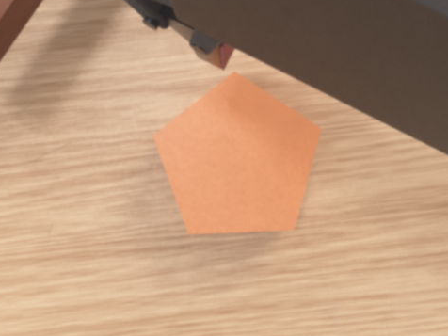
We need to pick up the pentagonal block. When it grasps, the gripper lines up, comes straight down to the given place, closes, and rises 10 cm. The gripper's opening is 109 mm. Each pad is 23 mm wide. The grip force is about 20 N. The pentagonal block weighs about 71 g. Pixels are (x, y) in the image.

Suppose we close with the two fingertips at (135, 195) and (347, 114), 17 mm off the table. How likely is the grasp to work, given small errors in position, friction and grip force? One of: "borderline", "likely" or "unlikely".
borderline
